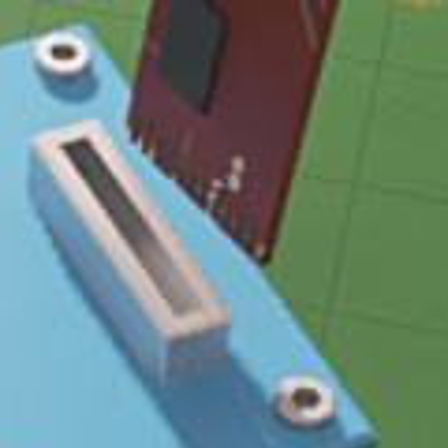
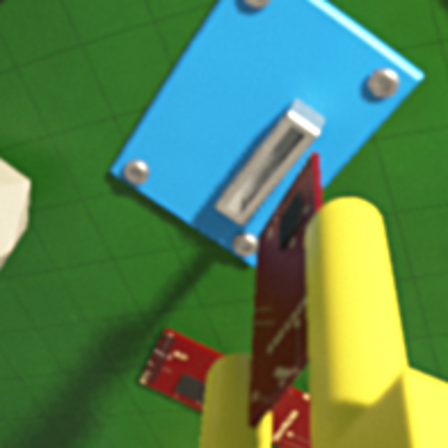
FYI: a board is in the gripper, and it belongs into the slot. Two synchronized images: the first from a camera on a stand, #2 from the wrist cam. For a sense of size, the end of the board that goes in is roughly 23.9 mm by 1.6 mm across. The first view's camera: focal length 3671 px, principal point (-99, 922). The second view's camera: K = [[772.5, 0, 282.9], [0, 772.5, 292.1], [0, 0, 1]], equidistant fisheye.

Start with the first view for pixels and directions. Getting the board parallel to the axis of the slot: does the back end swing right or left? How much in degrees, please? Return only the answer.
left, 4°

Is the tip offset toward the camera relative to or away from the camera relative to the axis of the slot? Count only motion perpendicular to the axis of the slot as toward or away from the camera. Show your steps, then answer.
The first view: tip at (194, 199), slot at (131, 224)
The second view: tip at (287, 195), slot at (264, 172)
Let g be the gap along the axis, d the offset away from the first view's camera, and s the offset to the right in the first view
s ≈ 5.9 mm
In the first view it looks 3.2 mm out along the axis: 0.71 g + 0.7 d - 0.01 s = 3.2
In the second view it looks 2.5 mm out along the axis: 0.54 g - 0.58 d + 0.61 s = 2.5
Solving: g = 1.4 mm, d = 3.2 mm
So: away

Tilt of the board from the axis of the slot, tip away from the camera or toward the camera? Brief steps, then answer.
If it were straight, the board would be seen about 46° from end-on
It's seen about 57° from end-on
Its back end leans 57 - 46 = 11° away from the camera, so its tip points toward the camera
So: toward
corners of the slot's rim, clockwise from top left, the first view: (57, 144), (87, 135), (207, 307), (176, 317)
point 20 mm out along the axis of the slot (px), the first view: (152, 71)
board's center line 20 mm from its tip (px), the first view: (237, 23)
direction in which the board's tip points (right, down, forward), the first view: [-0.14, 0.69, 0.71]
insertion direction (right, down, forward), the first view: [-0.05, 0.56, 0.82]
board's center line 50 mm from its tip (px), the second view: (287, 363)
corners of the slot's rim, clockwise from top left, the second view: (291, 125), (305, 135), (239, 215), (226, 207)
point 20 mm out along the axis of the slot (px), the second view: (240, 225)
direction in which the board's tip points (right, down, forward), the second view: [0.00, -0.63, 0.78]
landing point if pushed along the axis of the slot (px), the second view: (288, 192)
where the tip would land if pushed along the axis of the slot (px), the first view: (193, 210)

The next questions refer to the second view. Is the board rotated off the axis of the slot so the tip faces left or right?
left
